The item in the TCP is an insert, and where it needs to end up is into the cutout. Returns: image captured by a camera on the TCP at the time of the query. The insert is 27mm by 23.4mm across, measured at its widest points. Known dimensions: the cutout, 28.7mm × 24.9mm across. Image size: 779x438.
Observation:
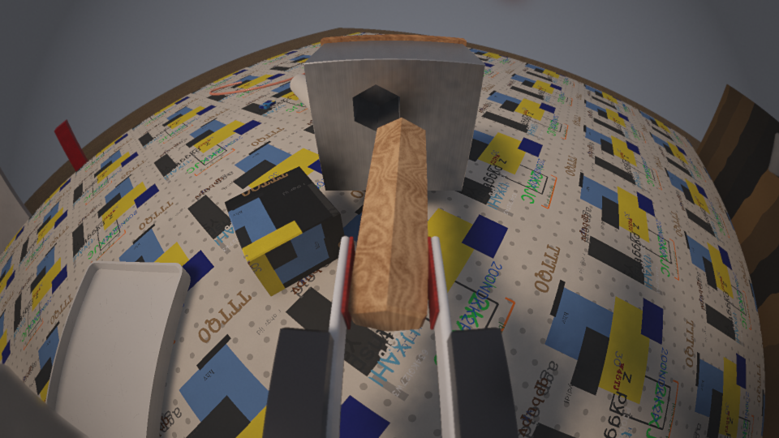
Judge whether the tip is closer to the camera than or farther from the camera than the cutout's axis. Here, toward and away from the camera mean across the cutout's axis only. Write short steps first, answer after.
Tip at [401, 138], cutout at [376, 109]
Gap along the axis ≈ 16.9 mm
Pushed straight in, it lands at [400, 123]
Its miss has a component of 14.1 px farther from the camera
Scale that way ≈ 1.62 px/mm
Offset = 14.1 / 1.62 = 8.7 mm
So: farther
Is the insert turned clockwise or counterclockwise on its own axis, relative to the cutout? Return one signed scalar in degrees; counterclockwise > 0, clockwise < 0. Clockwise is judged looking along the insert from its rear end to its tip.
0
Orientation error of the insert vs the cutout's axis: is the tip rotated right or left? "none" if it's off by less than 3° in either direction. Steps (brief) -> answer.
Tip at [401, 138]
50 mm back along its center line: [395, 217]
If it were straight, that would be at [405, 208]
The difference has a component of 9.3 px left
At about 2.67 px/mm, that's 9.3 / 2.67 = 3.5 mm
Its rear end leans asin(3.5 / 50) = 4° that way, so its tip points right
So: right
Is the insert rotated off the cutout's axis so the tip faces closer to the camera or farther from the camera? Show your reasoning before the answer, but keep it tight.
If it were straight, the insert would be seen about 31° from end-on
It's seen about 37° from end-on
Its rear end leans 37 - 31 = 6° farther from the camera, so its tip points closer to the camera
So: closer
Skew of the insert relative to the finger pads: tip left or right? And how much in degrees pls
4° right
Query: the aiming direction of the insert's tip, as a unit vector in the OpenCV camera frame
[0.07, -0.79, 0.60]
